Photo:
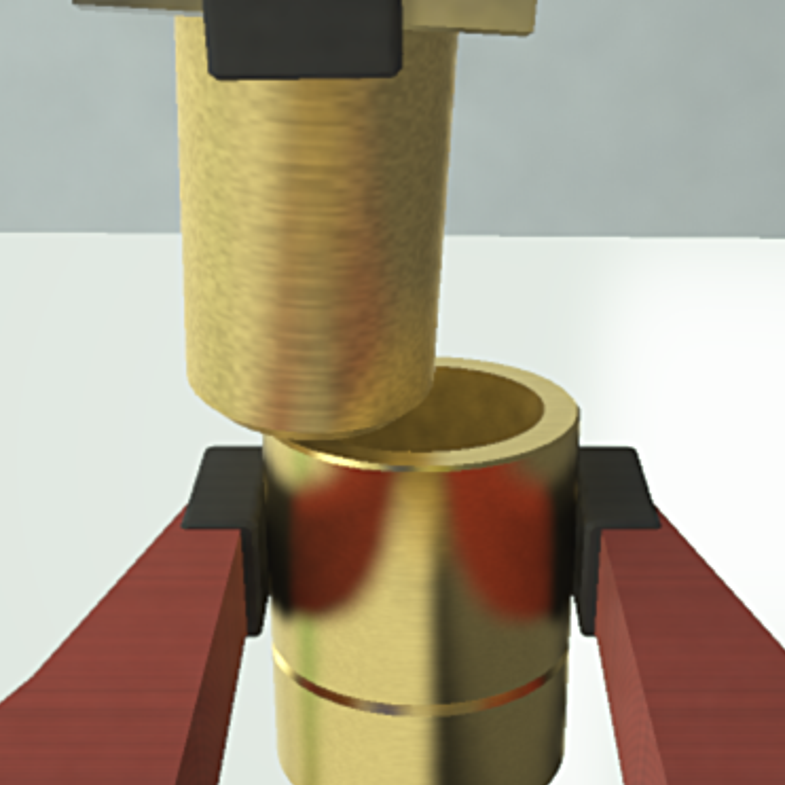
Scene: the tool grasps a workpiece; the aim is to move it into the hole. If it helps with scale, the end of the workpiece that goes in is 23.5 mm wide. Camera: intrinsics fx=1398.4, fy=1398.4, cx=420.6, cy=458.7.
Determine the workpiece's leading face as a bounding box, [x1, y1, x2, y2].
[208, 342, 410, 440]
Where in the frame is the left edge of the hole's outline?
(297, 407)
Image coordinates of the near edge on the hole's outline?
(426, 452)
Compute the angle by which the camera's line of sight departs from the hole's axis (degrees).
69
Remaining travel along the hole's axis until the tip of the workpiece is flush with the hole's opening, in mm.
2 mm
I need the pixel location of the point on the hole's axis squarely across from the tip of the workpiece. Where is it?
(421, 388)
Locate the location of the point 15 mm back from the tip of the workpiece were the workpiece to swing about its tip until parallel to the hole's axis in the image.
(305, 234)
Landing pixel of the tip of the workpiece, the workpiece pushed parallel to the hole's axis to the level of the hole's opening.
(311, 405)
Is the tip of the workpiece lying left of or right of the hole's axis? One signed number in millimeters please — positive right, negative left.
-11
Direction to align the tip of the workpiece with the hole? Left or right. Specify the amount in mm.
11 mm right
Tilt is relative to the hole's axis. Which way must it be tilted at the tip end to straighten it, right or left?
right
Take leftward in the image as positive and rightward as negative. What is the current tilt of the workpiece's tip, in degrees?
3°
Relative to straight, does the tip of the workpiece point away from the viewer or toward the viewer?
away
